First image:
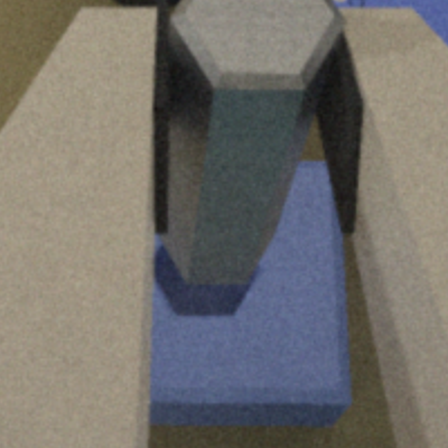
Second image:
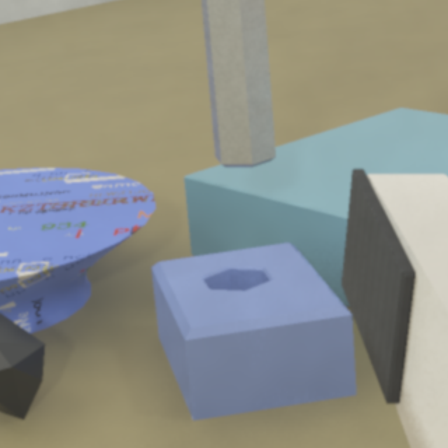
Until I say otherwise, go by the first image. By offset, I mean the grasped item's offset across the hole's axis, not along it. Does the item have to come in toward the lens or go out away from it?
out
